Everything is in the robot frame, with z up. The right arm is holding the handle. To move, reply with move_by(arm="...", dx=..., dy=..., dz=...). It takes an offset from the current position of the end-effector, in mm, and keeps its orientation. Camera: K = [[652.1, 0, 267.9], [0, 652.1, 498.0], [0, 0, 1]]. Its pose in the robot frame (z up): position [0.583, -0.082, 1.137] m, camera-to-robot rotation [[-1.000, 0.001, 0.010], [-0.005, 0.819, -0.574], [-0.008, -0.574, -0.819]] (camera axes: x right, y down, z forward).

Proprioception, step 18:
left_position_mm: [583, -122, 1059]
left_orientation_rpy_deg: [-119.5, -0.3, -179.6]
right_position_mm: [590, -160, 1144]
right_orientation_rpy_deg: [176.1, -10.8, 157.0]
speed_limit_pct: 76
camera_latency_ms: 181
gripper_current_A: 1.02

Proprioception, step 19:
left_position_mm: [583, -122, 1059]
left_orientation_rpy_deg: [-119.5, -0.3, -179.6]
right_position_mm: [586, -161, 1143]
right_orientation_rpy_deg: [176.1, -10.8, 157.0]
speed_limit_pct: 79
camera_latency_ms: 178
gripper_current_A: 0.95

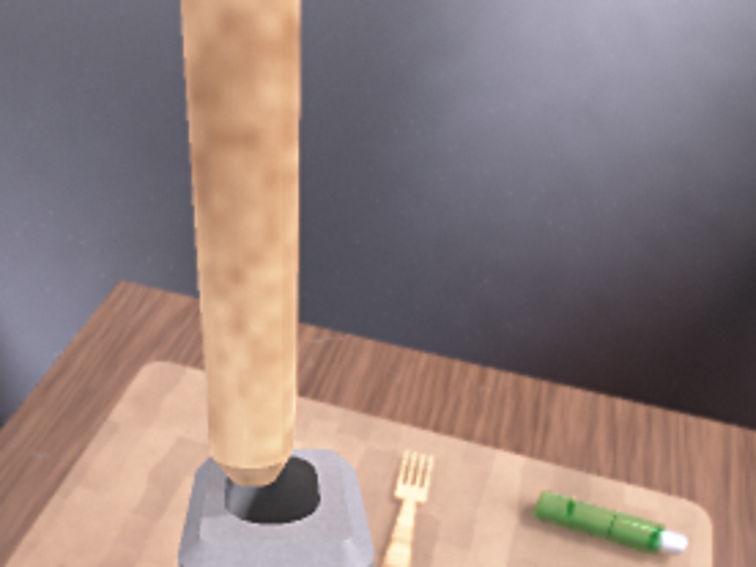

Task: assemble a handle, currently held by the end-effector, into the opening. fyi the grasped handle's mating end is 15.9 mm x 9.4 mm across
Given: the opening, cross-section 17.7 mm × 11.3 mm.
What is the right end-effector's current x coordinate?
586
